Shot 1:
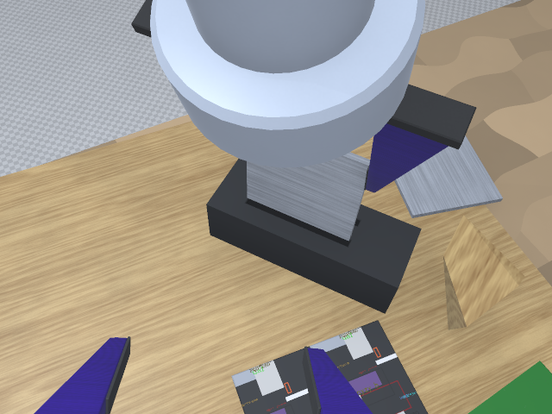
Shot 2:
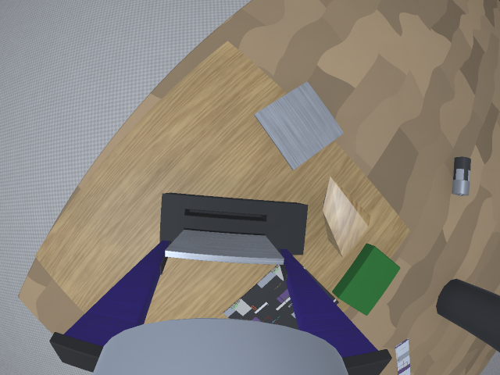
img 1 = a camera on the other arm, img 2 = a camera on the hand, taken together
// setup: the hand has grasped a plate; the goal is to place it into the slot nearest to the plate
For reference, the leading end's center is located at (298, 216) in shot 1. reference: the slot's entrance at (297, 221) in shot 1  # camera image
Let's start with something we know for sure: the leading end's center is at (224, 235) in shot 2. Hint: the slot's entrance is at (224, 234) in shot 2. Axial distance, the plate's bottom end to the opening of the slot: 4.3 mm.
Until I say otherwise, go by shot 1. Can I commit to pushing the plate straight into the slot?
Yes. It's lined up and straight, so push it straight in.
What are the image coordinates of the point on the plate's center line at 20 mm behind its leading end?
(300, 197)
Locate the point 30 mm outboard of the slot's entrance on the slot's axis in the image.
(301, 192)
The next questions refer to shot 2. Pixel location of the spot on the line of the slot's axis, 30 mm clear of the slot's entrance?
(224, 242)
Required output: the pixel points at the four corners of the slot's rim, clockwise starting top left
(184, 228), (265, 234), (264, 240), (183, 234)
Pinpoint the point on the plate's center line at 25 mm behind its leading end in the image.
(224, 241)
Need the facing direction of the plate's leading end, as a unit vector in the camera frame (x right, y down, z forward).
[-0.10, 0.02, 0.99]
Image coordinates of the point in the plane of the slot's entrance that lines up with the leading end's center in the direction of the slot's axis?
(224, 234)
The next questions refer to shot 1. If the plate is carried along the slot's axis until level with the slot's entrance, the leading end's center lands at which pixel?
(297, 220)
